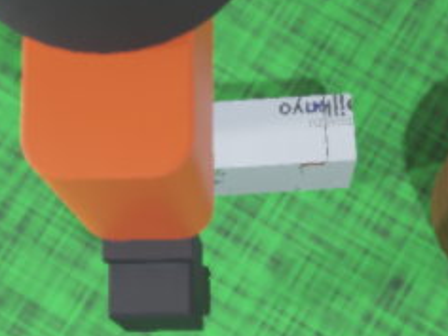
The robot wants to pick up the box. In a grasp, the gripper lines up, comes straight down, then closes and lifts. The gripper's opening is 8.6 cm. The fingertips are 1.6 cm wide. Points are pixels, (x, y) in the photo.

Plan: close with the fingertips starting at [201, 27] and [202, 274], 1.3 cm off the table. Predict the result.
It's held firmly, and lifts cleanly.
